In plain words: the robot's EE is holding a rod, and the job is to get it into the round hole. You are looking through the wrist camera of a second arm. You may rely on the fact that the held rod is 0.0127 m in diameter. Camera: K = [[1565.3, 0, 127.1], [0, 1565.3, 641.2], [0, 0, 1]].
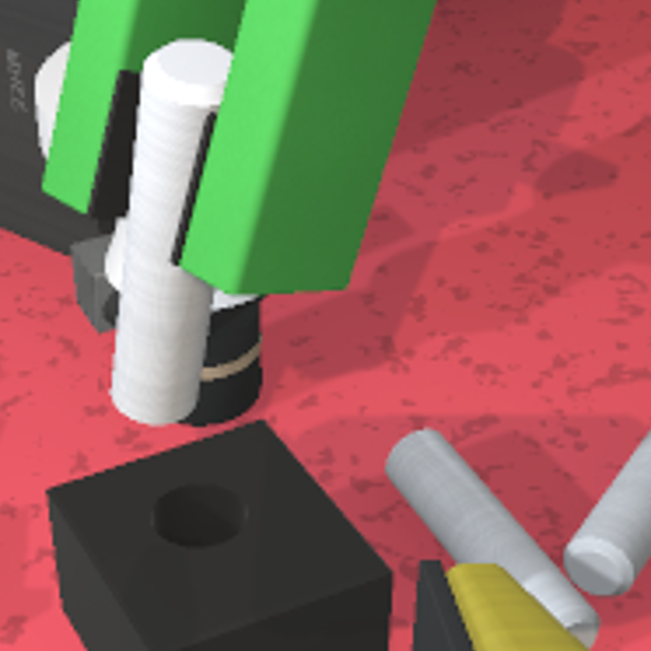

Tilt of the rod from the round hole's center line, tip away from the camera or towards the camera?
away

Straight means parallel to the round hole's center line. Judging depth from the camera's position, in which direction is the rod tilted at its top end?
Toward the camera's position

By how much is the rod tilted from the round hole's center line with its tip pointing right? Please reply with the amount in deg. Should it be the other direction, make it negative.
-8

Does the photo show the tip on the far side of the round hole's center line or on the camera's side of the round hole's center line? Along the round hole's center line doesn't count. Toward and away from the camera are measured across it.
camera's side

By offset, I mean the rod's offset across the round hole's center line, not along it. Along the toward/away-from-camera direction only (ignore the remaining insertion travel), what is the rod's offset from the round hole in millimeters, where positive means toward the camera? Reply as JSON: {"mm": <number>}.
{"mm": 5.6}

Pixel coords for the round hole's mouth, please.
(199, 515)

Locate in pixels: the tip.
(153, 401)

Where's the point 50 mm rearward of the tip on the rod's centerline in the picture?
(191, 105)

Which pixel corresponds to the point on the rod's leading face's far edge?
(152, 379)

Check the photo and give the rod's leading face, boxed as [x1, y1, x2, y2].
[121, 379, 185, 424]

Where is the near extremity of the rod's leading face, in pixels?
(153, 424)

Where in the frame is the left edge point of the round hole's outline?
(150, 518)

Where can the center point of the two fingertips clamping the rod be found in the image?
(191, 238)

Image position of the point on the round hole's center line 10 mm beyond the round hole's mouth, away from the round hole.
(196, 466)

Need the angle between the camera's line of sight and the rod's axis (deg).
46 degrees

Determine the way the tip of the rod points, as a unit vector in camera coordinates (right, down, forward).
[-0.08, 0.60, 0.80]

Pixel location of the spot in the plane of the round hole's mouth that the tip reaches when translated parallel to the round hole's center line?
(162, 540)

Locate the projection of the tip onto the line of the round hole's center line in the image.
(192, 376)
